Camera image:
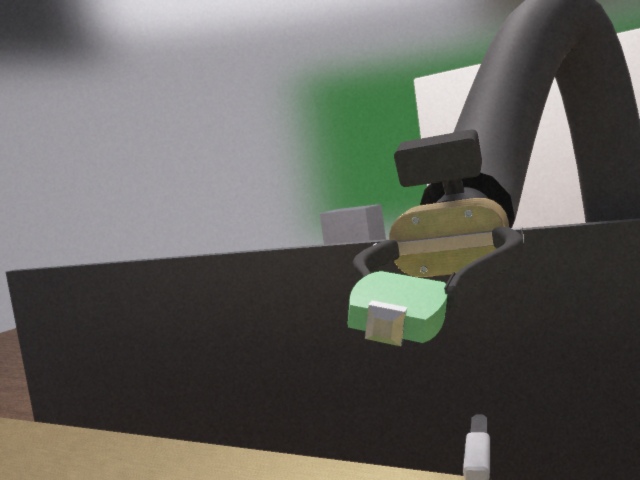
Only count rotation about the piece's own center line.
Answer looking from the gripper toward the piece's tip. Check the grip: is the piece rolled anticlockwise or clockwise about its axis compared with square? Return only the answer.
Anticlockwise
